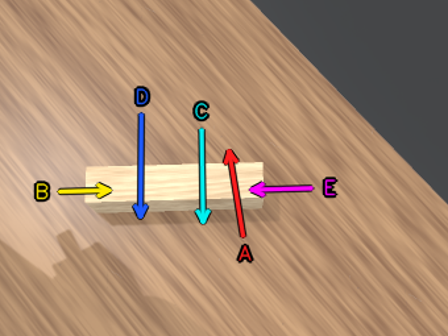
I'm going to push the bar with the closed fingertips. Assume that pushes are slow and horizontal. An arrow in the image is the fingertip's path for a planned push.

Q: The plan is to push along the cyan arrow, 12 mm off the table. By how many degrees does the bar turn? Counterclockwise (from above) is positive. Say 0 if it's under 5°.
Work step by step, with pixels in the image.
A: The push goes from (201, 130) to (203, 221).
In the image, it goes mostly down.
The center of mass is at (177, 188).
The push's line passes right of the center of mass.
Pushing down, right of the center of mass, turns it clockwise.
Answer: -46
